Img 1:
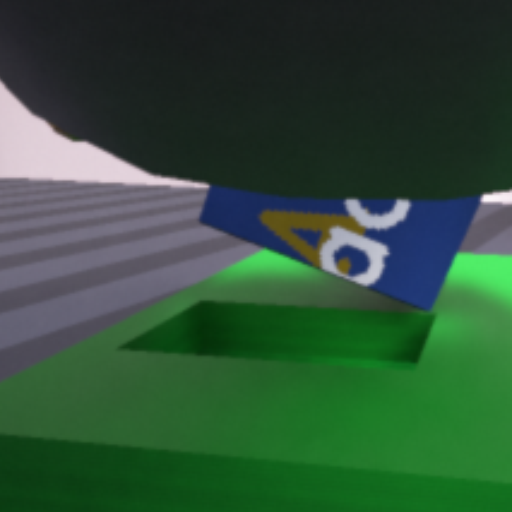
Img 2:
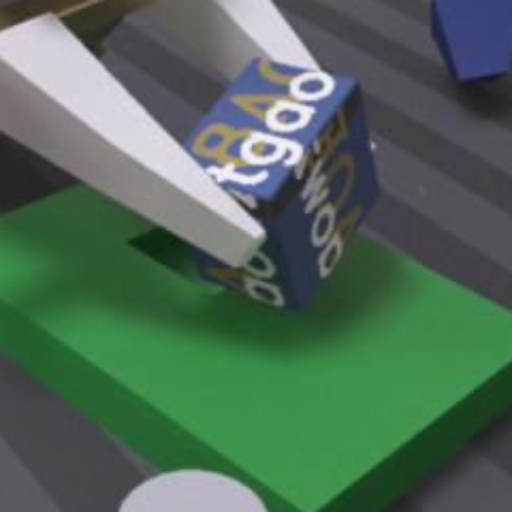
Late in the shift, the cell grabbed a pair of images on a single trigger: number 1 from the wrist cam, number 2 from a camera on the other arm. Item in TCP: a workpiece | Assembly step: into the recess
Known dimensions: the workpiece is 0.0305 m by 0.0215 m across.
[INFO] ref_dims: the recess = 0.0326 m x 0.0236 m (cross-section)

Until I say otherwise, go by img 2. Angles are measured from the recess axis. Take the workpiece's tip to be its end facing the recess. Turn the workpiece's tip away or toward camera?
toward
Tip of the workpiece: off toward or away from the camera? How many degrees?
Away, 16°
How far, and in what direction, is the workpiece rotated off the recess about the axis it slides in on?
11 degrees counterclockwise
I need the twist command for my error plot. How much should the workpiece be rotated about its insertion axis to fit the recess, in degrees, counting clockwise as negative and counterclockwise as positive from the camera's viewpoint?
-11°
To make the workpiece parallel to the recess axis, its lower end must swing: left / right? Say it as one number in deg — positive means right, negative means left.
-15
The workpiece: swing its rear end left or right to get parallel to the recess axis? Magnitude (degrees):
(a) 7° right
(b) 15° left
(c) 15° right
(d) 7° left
c
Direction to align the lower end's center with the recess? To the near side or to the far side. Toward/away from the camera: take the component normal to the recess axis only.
far side
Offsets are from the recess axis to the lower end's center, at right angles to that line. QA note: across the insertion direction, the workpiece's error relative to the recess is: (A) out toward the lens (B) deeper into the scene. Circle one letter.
A
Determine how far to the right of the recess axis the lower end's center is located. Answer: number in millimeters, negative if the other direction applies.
+12.0
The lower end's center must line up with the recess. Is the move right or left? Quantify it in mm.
left, 12.0 mm
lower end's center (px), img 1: x=322, y=247
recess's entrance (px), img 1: x=291, y=330
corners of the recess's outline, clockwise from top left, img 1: x=114, y=349, x=201, y=300, x=437, y=314, x=414, y=371
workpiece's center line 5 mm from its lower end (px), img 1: x=335, y=213
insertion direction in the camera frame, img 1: [-0.01, 0.97, 0.26]
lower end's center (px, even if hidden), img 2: x=292, y=237
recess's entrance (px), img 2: x=228, y=237
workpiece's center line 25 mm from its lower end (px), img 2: x=266, y=139
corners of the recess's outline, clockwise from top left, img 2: x=124, y=242, x=241, y=188, x=328, y=233, x=212, y=295
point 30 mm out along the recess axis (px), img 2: x=239, y=98
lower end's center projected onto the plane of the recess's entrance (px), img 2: x=288, y=271
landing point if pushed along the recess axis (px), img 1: x=322, y=300
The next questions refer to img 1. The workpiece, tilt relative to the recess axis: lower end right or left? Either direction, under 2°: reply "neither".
left
